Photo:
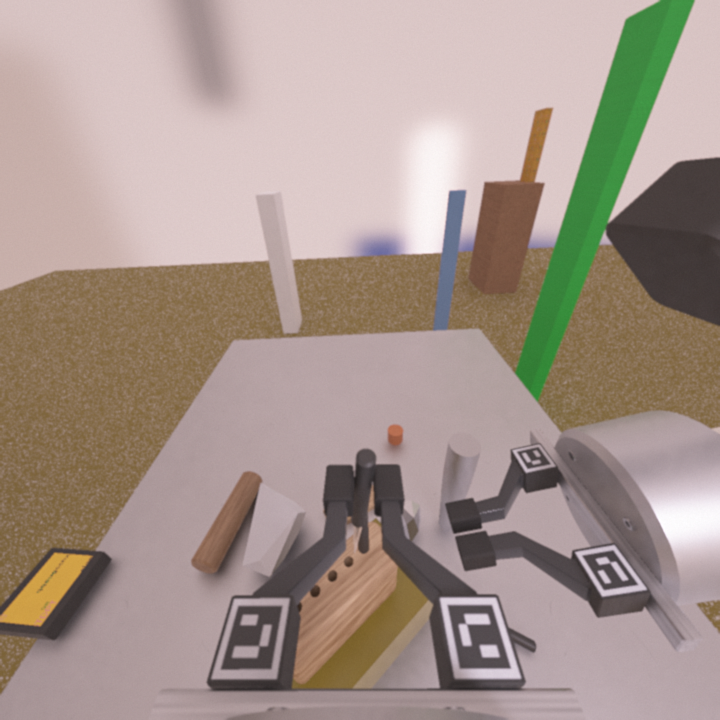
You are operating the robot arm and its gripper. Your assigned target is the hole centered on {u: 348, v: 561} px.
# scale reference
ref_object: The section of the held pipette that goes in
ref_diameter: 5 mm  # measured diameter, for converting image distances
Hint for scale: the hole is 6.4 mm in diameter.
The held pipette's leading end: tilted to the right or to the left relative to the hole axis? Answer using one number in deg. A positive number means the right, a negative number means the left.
-4
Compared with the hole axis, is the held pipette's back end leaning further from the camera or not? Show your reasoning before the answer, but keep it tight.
If it were straight, the held pipette would be seen about 23° from end-on
It's seen about 15° from end-on
Its back end leans 23 - 15 = 8° nearer to the camera, so its leading end points further from the camera
So: No
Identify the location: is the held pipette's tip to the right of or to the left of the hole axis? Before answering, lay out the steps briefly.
Leading end at (354, 552), hole at (348, 561)
Gap along the axis ≈ 11.3 mm
Pushed straight in, it lands at (355, 560)
Its miss has a component of 6.9 px to the right
Scale that way ≈ 1.59 px/mm
Offset = 6.9 / 1.59 = 4.3 mm
So: Right
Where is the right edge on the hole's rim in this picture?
(353, 560)
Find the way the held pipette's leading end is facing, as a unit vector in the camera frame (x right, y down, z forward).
[-0.05, 0.75, 0.66]
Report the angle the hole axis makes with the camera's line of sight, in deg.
22
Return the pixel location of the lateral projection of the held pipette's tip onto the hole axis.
(347, 553)
